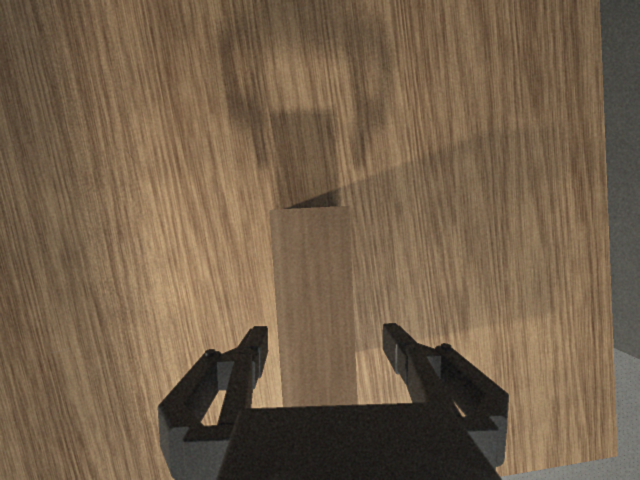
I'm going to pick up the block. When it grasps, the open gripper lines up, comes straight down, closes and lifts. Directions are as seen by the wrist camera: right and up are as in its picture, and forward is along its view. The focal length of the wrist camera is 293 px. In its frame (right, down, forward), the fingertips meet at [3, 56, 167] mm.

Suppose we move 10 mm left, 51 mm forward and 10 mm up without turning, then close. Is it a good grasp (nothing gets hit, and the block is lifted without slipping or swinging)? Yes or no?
Yes
